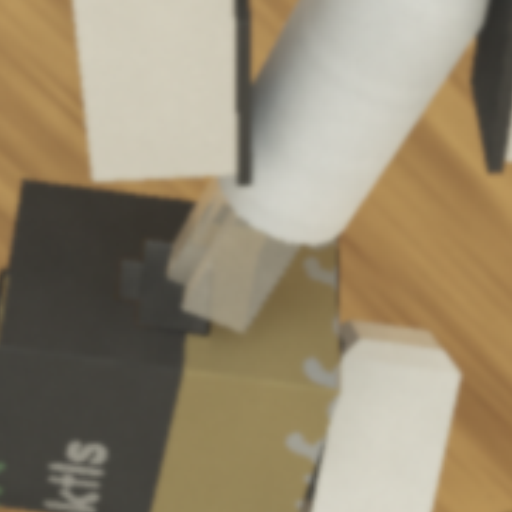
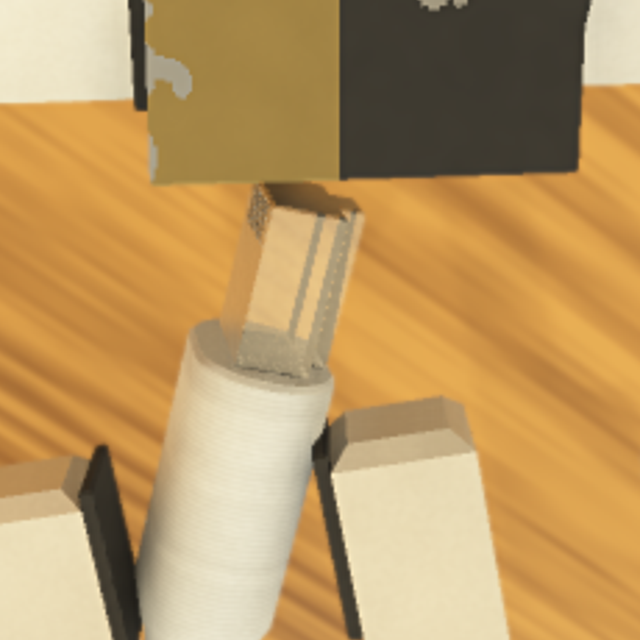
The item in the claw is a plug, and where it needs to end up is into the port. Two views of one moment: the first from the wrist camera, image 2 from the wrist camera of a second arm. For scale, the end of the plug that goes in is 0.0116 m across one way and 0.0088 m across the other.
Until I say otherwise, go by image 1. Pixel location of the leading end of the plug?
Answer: [219, 282]

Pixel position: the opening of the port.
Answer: [175, 286]

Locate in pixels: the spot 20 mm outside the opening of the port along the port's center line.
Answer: [205, 141]

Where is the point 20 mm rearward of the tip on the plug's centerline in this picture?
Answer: [305, 142]

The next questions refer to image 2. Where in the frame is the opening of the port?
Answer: [346, 154]

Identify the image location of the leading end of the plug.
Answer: [300, 194]

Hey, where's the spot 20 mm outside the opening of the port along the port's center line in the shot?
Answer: [345, 368]

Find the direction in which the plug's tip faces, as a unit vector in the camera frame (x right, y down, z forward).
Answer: [0.18, -0.93, -0.32]

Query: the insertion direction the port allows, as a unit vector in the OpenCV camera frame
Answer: [-0.06, -0.96, -0.28]

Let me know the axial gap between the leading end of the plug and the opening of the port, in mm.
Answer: 3.2

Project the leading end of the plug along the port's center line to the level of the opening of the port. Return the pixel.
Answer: [299, 159]

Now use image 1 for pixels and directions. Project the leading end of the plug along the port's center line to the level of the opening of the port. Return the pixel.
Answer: [214, 303]

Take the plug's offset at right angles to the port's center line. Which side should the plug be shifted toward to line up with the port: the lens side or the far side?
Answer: the far side

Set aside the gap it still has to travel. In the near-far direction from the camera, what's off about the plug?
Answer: It's too near the camera.

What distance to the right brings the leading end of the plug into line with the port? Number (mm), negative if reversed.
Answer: -4.3

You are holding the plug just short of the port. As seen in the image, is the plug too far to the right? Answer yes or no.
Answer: Yes

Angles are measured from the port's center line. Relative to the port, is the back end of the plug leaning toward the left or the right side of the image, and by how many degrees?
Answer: Toward the right side, 13 degrees

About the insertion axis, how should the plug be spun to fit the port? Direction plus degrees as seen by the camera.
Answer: CCW 6°

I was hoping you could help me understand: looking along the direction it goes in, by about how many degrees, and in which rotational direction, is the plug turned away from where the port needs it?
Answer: 6° clockwise

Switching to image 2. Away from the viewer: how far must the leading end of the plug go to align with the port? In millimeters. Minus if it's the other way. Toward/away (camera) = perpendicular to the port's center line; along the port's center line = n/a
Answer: 2.0
